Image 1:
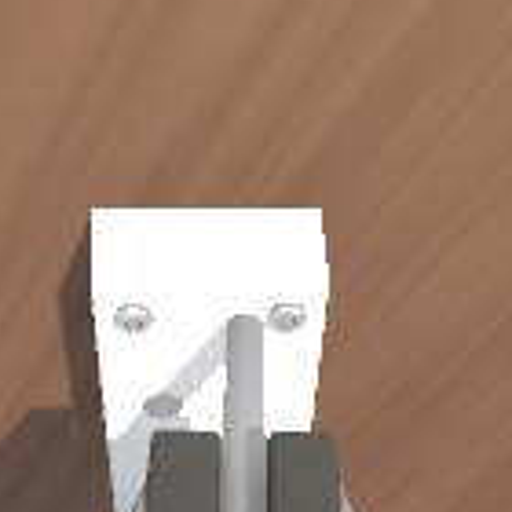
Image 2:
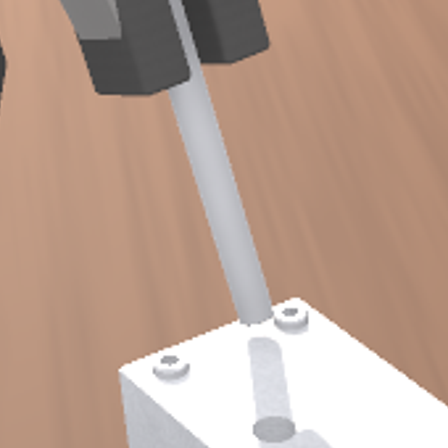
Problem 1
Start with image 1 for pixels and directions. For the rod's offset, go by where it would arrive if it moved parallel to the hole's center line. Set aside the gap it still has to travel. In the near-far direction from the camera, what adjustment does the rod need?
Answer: Move it farther from the camera.

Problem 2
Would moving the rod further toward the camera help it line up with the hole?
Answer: No

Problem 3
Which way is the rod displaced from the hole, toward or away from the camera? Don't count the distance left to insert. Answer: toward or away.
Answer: toward

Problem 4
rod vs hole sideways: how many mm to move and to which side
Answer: 12.6 mm, left

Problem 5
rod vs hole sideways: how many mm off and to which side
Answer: 12.6 mm, right

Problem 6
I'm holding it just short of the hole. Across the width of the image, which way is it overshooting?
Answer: To the right.

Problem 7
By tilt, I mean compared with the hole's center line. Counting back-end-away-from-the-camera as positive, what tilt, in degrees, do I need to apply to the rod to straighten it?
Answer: 20 degrees

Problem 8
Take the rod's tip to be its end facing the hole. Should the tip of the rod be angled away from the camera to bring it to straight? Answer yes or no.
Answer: no

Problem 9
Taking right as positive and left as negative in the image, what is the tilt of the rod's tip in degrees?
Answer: 3°

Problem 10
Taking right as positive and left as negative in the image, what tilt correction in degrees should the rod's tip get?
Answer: -3°
